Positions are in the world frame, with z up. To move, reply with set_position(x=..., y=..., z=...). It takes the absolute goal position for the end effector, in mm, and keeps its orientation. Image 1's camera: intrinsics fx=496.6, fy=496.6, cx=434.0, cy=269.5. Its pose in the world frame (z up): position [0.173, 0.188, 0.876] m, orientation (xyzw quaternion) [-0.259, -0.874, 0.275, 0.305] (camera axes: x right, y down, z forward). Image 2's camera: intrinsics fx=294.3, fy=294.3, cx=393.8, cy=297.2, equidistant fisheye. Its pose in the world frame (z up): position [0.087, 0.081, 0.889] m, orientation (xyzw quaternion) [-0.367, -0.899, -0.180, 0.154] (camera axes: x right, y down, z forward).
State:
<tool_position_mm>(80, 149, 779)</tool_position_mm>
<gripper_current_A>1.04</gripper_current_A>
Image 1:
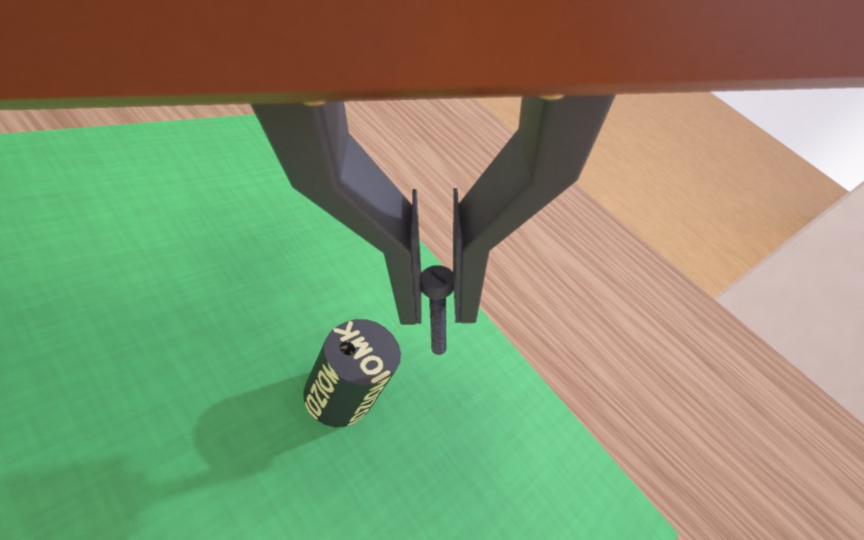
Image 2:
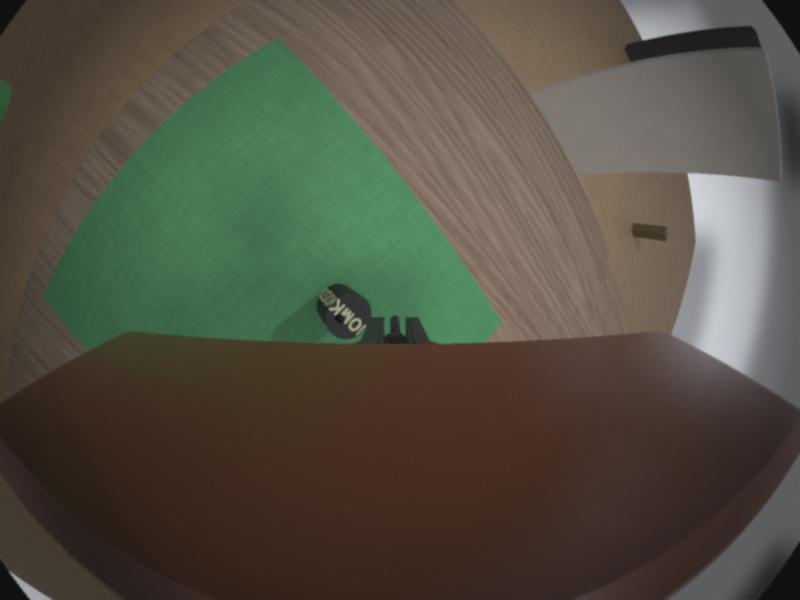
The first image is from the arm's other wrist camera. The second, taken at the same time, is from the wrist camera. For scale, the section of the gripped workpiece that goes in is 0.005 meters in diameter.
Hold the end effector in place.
set_position(x=80, y=149, z=779)
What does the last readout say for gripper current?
1.04 A
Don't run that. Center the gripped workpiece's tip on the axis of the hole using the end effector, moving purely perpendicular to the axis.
set_position(x=100, y=131, z=779)
